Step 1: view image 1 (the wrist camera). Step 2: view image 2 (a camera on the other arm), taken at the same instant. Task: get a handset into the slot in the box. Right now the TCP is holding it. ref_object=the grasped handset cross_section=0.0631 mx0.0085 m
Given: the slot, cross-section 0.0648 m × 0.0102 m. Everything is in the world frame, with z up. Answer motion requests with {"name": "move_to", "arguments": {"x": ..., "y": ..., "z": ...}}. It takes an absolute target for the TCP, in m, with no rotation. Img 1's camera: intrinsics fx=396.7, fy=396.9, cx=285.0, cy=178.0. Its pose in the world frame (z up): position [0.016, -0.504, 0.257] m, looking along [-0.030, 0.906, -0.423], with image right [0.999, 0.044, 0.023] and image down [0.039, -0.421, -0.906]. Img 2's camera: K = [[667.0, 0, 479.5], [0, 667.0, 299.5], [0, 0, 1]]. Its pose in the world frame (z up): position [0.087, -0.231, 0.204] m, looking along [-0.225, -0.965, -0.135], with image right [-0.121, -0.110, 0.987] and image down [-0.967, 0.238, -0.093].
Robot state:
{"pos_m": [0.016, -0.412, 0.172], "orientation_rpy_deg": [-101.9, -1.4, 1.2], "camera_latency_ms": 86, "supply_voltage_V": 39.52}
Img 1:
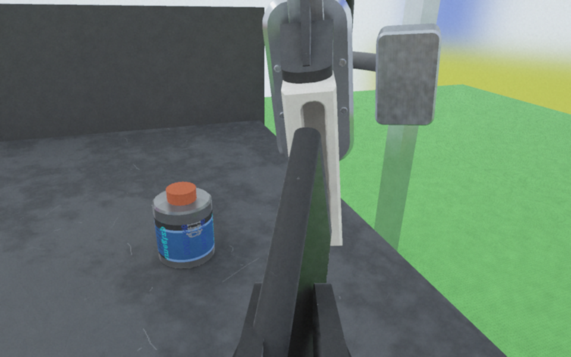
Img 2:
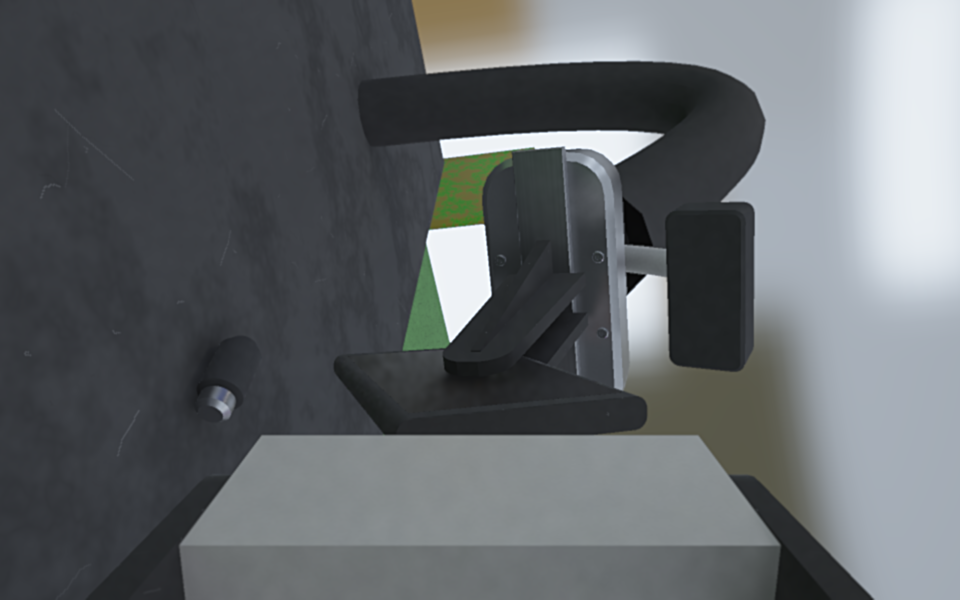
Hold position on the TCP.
{"name": "move_to", "arguments": {"x": 0.016, "y": -0.412, "z": 0.172}}
